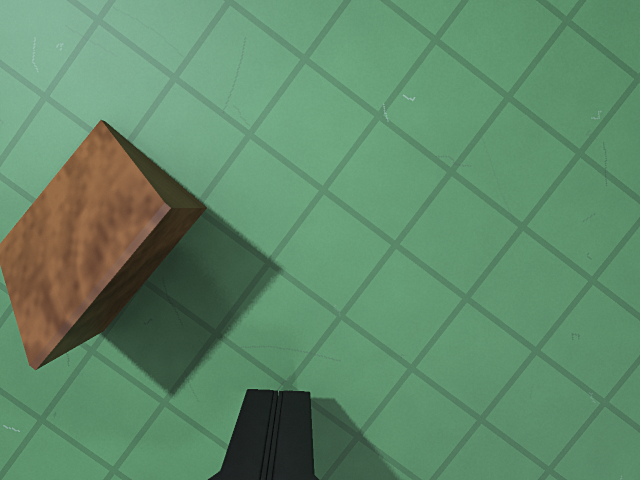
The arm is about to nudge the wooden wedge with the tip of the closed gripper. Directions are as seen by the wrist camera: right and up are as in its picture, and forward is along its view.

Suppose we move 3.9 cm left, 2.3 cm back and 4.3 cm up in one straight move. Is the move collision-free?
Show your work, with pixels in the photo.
Path of the gripper's tip: [278, 403] to [122, 272]
Height above the table: 1.0 cm to 3.0 cm
After 5.2 cm, a finger hits the wooden wedge at [116, 281].
Answer: No

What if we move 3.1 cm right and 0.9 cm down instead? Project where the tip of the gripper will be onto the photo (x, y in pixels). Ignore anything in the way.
[378, 432]

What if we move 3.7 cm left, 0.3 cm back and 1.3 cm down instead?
[156, 450]
